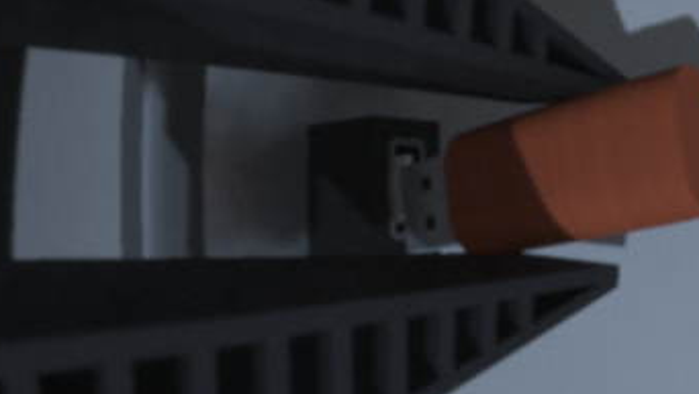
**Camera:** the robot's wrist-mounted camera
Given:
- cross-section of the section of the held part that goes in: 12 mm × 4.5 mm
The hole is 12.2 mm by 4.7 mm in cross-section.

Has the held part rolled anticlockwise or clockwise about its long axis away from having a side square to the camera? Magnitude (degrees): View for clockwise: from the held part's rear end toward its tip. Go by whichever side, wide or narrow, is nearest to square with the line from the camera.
clockwise, 11°
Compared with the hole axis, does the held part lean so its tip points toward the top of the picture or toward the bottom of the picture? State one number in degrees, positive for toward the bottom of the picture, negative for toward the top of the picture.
9
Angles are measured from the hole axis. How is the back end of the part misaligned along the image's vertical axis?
Tilted up
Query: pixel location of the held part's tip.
[413, 210]
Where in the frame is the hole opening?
[407, 189]
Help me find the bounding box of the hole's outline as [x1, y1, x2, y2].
[394, 144, 420, 233]
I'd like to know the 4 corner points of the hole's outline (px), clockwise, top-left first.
[394, 144], [419, 146], [420, 232], [395, 233]
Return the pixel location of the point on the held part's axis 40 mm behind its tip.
[653, 150]
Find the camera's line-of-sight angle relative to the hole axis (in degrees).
41°
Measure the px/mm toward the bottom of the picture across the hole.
7.1
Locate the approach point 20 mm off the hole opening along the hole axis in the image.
[512, 185]
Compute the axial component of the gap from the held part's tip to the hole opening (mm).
1.1 mm
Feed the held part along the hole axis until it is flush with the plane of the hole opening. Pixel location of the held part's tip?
[408, 210]
